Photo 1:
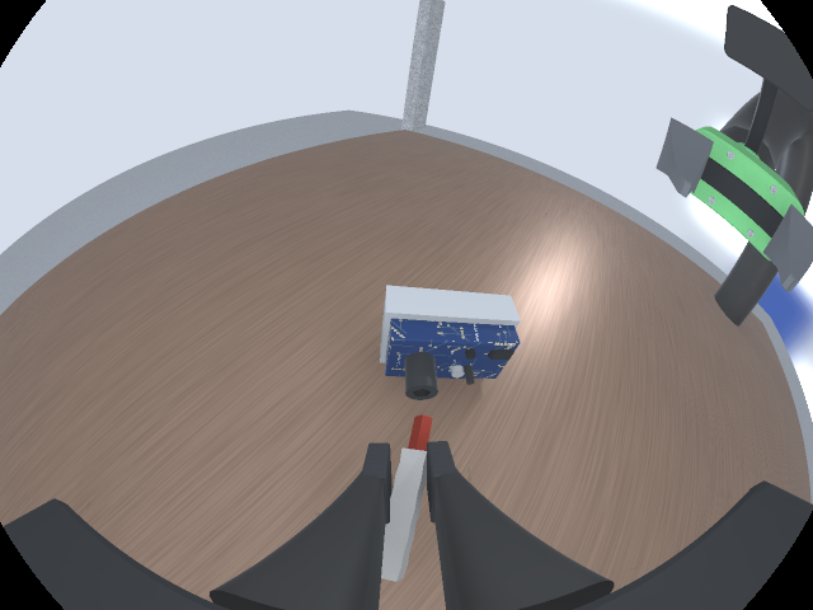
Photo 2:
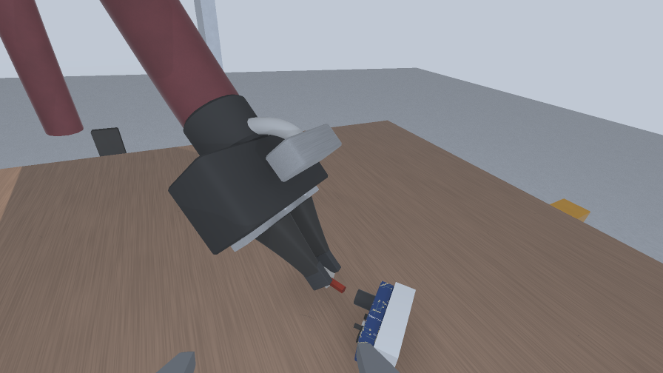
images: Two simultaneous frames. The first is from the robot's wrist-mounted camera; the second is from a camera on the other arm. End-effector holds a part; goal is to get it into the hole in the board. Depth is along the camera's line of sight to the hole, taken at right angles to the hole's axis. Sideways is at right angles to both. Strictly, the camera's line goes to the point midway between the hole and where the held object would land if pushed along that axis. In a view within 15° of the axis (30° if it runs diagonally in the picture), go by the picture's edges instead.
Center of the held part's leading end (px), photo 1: (424, 418)
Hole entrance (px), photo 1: (421, 393)
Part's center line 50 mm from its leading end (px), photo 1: (395, 546)
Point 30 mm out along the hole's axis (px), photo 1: (425, 463)
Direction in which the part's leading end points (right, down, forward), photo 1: [0.21, -0.66, 0.72]
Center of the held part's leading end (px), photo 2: (344, 289)
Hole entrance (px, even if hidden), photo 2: (356, 296)
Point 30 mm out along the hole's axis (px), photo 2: (325, 283)
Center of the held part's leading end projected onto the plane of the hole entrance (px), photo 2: (356, 295)
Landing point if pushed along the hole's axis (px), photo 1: (422, 391)

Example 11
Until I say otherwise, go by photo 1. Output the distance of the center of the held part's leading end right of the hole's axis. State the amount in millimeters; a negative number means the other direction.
+0.3

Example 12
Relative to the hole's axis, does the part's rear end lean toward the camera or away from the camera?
Toward

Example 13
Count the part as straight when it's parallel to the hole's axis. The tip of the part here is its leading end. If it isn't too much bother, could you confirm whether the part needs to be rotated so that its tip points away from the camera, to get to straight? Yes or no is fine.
No

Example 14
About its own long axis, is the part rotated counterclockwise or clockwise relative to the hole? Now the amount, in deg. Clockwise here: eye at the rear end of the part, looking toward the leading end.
Can't tell exactly from this view: probably between 11° clockwise and 22° counterclockwise. A closer look or another angle would help.

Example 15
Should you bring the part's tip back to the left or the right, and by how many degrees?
The left, 13°

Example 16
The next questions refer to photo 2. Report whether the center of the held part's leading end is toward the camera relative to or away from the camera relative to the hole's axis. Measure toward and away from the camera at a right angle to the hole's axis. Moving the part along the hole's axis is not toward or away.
Toward
